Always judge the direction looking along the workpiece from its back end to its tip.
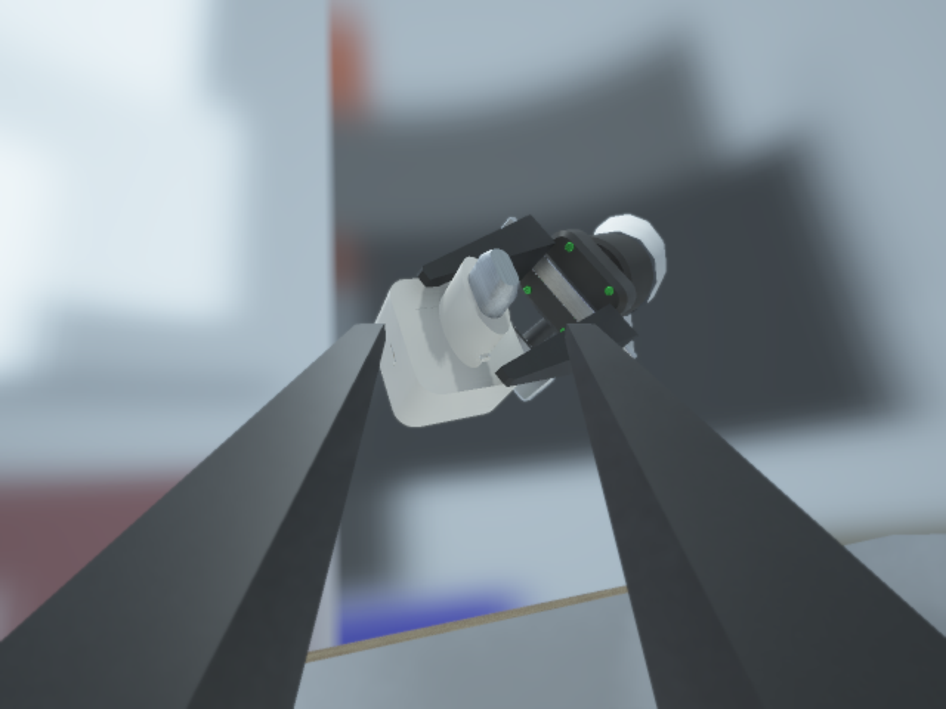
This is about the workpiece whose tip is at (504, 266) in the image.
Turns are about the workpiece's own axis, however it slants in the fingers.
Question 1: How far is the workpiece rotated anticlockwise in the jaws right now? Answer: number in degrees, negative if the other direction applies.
+21
